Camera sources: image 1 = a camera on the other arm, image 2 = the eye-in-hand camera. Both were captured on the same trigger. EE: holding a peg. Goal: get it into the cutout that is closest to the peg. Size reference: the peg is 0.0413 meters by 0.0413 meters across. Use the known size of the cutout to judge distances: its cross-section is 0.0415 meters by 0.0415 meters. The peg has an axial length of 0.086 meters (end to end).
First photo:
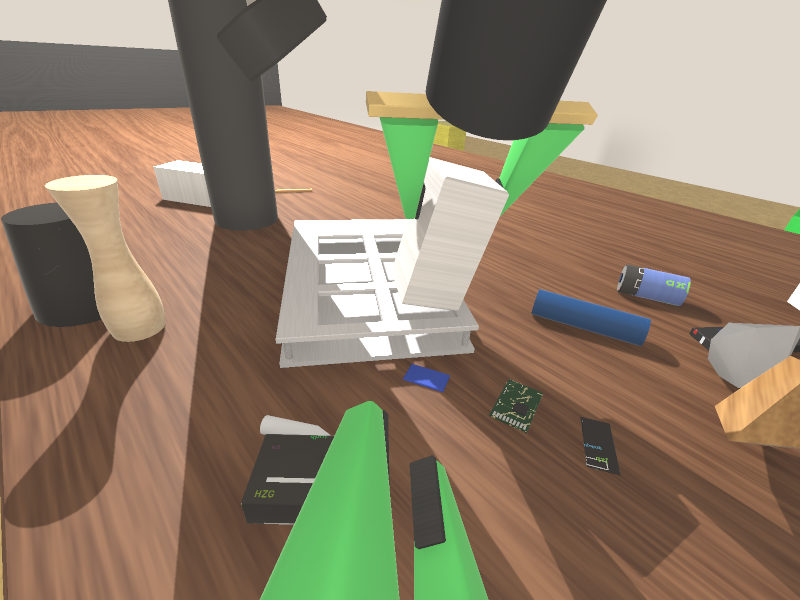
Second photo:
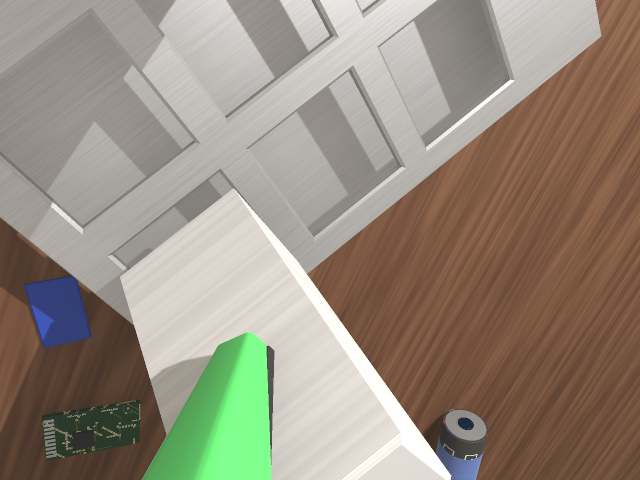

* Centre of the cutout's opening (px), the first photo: (422, 301)
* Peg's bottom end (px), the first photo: (423, 291)
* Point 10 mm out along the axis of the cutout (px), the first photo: (423, 289)
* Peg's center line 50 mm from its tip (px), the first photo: (446, 228)
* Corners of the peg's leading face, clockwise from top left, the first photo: (392, 274), (440, 281), (455, 310), (402, 303)
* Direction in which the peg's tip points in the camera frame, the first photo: [-0.28, 0.81, 0.52]
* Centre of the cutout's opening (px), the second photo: (208, 257)
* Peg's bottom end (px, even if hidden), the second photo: (216, 265)
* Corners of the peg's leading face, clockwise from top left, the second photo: (125, 273), (231, 191), (291, 259), (203, 328)
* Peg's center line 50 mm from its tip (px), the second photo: (279, 387)
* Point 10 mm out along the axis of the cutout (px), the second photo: (214, 271)
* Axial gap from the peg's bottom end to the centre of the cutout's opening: 7.7 mm
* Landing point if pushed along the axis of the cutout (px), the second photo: (211, 255)
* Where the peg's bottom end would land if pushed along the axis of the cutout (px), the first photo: (422, 300)

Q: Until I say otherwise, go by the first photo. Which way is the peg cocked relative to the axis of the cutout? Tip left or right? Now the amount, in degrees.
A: Left, 13 degrees

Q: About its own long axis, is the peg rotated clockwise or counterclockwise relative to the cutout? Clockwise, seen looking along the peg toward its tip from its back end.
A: Counterclockwise

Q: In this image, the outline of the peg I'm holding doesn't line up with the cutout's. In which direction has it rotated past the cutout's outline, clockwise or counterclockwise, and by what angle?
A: Counterclockwise, 2°.

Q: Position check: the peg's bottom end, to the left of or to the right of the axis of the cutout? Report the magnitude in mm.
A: Left, 0.3 mm

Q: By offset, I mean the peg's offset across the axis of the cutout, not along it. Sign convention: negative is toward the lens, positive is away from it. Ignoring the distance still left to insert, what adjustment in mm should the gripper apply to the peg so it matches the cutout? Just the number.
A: -1.2

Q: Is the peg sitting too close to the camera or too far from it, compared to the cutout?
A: Too far
